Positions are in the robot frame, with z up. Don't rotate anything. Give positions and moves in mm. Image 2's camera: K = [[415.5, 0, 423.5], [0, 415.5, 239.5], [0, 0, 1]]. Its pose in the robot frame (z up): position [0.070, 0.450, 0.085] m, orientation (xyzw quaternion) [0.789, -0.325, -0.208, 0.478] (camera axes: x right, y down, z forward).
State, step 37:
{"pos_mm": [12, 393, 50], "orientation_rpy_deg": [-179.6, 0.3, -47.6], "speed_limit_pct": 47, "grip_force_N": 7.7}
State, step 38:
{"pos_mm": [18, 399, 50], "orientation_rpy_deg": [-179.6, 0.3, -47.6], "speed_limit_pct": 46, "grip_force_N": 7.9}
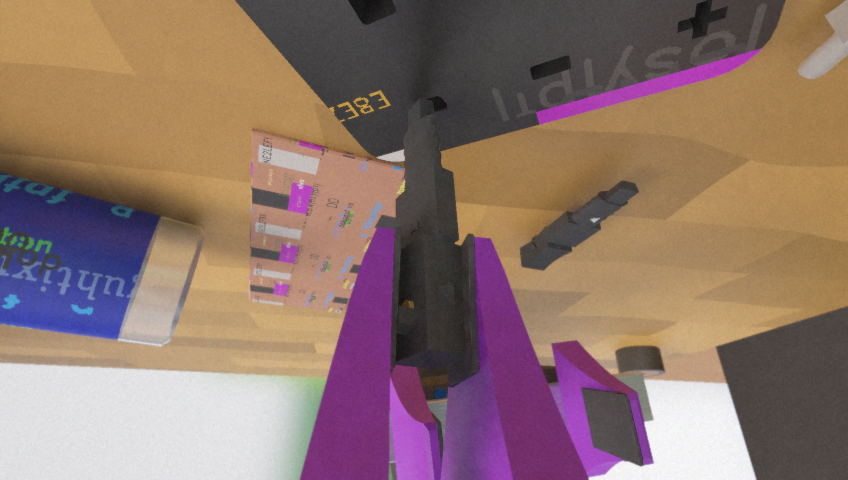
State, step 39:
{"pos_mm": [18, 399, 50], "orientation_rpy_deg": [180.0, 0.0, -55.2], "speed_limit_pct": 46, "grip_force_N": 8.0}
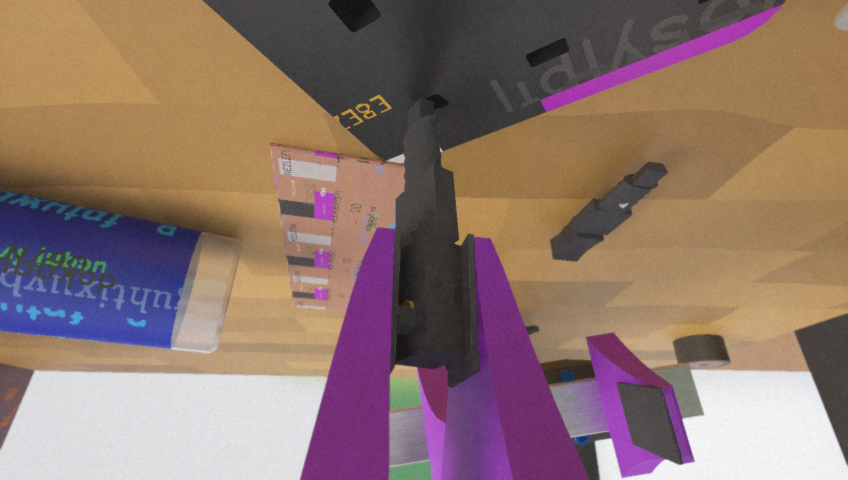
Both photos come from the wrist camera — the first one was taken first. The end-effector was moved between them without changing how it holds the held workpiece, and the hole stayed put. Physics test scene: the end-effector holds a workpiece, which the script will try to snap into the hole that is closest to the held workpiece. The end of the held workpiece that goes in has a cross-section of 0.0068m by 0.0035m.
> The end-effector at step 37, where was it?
[12, 393, 50]
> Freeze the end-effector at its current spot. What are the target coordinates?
[18, 399, 50]
